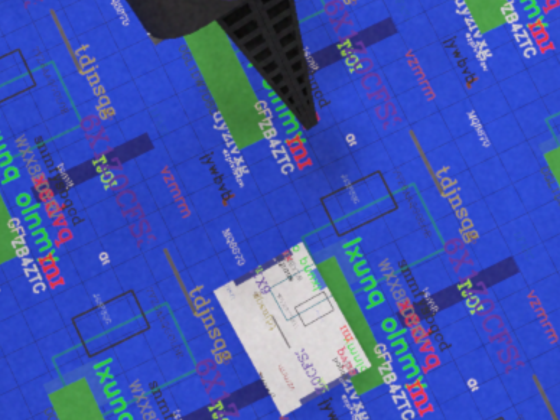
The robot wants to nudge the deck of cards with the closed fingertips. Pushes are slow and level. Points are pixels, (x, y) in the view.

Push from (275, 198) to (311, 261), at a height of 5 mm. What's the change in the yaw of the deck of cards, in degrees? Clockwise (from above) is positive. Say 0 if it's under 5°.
10
